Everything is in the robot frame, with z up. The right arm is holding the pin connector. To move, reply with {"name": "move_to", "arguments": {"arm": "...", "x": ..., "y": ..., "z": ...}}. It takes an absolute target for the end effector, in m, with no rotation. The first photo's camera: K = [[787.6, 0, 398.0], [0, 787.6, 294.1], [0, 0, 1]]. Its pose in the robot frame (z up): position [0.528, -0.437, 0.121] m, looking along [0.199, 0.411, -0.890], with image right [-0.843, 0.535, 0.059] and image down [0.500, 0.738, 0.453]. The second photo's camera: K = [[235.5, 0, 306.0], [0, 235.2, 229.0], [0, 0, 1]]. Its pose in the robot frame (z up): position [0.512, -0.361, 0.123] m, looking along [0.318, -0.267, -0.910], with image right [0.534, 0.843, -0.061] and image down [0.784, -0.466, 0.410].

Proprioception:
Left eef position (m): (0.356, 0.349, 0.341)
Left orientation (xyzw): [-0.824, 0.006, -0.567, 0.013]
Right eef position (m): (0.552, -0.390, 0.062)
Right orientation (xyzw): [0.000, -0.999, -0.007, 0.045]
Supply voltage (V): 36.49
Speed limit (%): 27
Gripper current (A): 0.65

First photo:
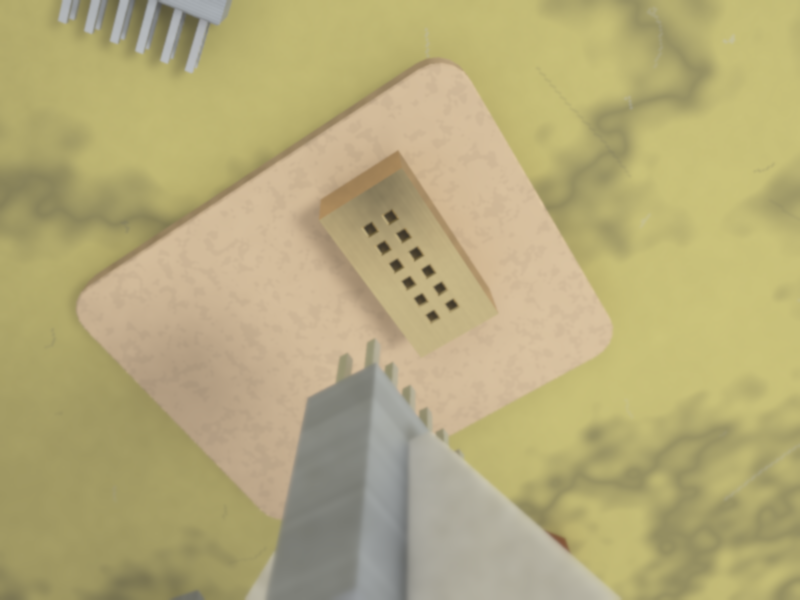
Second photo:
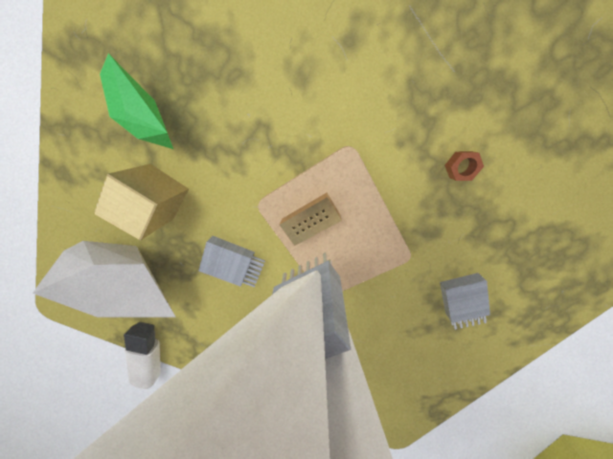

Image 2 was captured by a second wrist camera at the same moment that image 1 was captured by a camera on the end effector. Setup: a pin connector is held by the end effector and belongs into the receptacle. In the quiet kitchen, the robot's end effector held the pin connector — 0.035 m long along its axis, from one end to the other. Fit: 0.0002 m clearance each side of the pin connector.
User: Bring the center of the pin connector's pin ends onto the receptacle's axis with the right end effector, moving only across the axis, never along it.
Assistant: {"name": "move_to", "arguments": {"arm": "right", "x": 0.549, "y": -0.389, "z": 0.062}}
